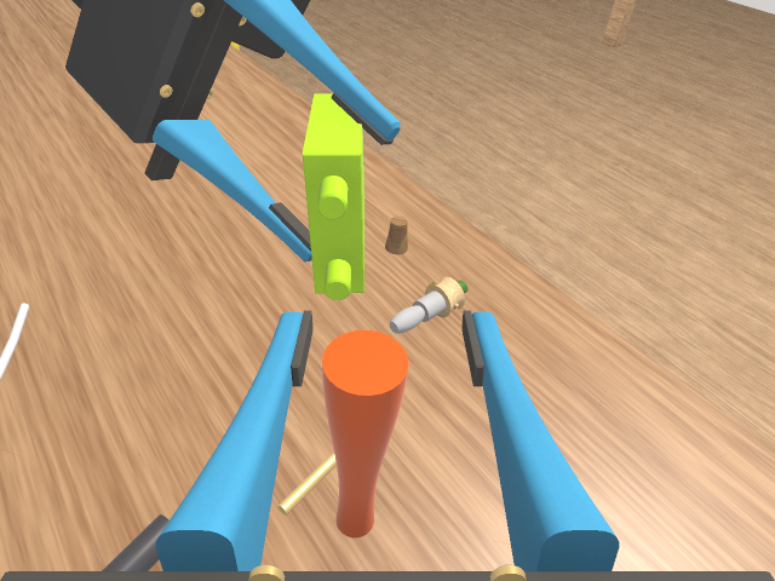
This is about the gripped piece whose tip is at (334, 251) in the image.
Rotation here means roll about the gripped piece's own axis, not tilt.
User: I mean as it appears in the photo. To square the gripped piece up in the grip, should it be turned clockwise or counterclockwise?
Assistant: clockwise

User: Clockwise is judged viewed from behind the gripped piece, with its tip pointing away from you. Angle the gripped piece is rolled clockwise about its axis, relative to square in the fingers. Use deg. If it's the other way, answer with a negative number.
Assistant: 32

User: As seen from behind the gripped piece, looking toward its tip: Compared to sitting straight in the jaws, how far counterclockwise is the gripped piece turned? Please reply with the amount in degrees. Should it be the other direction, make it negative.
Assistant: -32

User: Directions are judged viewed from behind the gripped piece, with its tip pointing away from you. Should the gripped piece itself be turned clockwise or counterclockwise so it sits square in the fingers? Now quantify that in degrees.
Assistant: 32° counterclockwise
